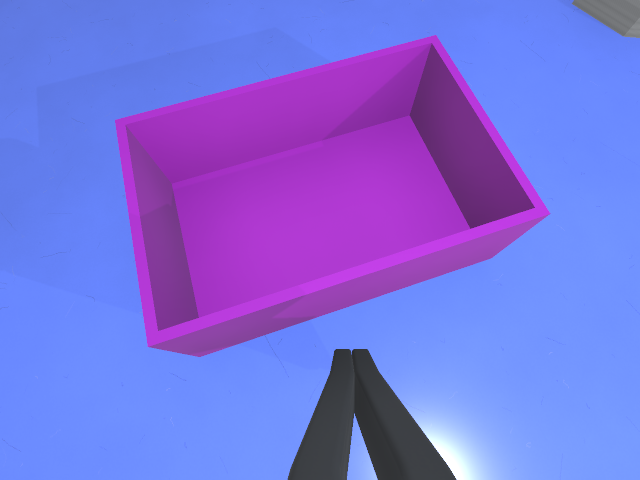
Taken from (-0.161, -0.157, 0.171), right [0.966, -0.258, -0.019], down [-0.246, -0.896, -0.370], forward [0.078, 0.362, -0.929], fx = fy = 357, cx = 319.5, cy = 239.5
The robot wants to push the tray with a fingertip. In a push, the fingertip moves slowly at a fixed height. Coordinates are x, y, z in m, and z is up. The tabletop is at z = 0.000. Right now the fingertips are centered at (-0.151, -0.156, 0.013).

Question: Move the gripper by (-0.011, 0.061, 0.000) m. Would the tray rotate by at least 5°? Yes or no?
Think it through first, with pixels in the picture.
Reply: The push goes from (351, 370) to (291, 244).
In the picture, it goes mostly up.
The center of mass is at (319, 201). Projected to the push's height, it's at (319, 207).
The push's line passes left of the center of mass.
Pushing up, left of the center of mass, turns it clockwise.
Answer: Yes
